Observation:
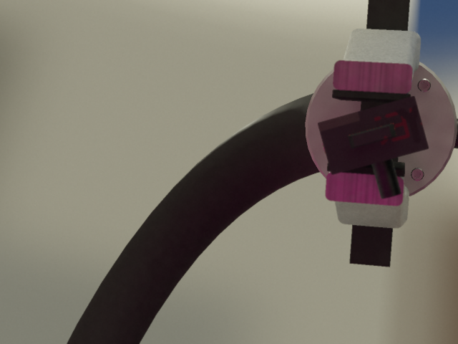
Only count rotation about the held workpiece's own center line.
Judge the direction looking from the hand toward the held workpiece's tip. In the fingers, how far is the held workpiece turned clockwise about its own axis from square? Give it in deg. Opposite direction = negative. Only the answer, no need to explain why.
19

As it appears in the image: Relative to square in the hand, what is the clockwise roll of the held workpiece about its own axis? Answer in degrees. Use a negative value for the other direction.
-19
